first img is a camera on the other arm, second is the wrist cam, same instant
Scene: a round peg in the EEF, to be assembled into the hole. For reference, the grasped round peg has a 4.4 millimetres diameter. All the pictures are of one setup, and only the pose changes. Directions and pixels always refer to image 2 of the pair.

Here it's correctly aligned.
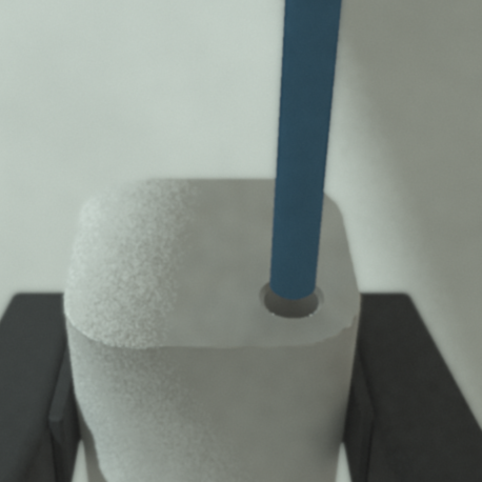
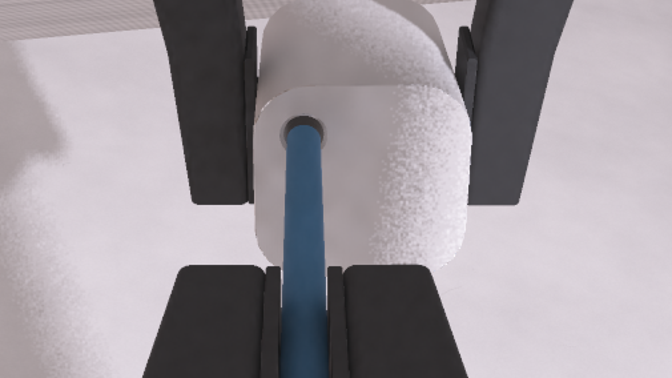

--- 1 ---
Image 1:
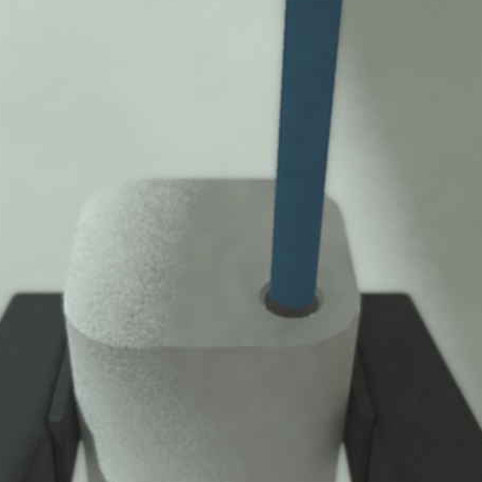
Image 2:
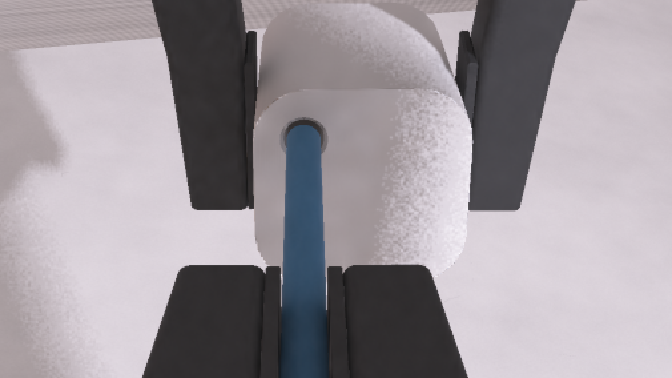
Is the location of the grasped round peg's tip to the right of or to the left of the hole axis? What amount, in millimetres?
0 mm

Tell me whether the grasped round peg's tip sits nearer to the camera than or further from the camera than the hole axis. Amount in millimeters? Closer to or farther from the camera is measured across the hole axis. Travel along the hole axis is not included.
0 mm

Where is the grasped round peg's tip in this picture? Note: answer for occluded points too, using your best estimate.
(303,138)

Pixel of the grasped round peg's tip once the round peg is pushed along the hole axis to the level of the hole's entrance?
(303,138)

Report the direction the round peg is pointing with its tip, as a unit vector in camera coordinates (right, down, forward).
[0.02, -0.45, 0.89]

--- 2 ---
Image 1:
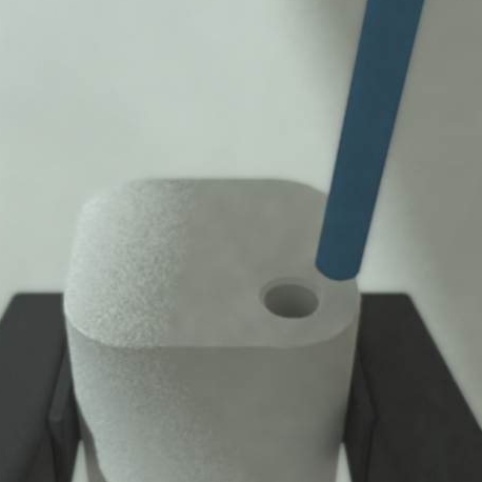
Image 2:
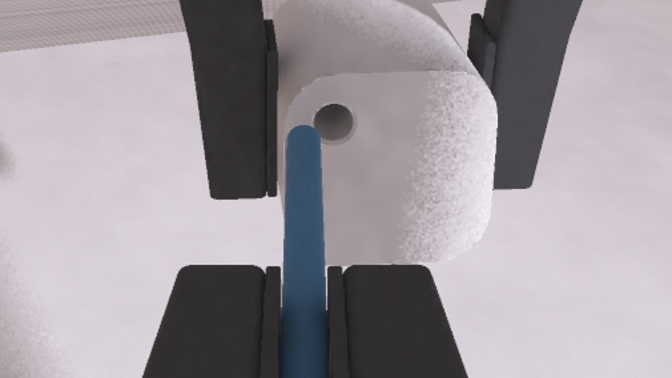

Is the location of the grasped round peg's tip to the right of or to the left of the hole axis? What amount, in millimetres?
left, 4 mm

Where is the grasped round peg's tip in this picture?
(303,138)

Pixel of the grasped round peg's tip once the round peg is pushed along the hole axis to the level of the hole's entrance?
(301,131)

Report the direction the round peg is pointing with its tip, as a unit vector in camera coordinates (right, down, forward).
[0.02, -0.45, 0.89]

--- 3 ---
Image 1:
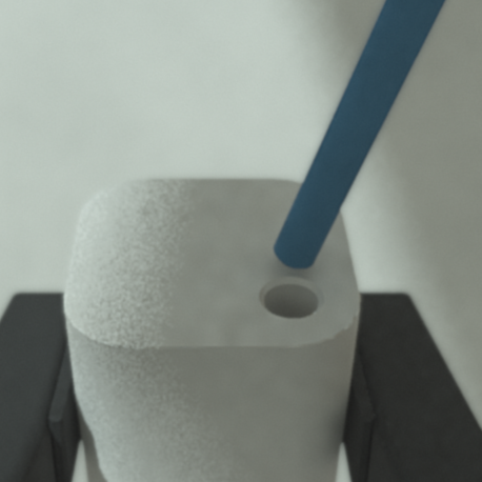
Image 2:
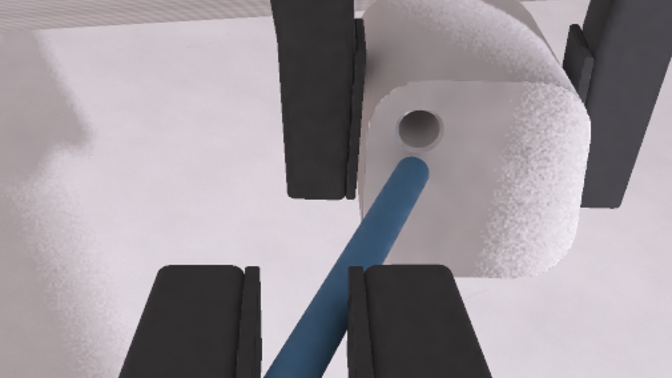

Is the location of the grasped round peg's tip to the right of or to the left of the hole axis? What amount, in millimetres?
left, 2 mm

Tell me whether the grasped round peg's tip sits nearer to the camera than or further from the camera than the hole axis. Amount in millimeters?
further, 5 mm

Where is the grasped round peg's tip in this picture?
(413,171)

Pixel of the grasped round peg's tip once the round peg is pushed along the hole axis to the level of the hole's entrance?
(412,169)

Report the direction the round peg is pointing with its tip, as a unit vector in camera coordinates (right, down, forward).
[0.30, -0.35, 0.89]
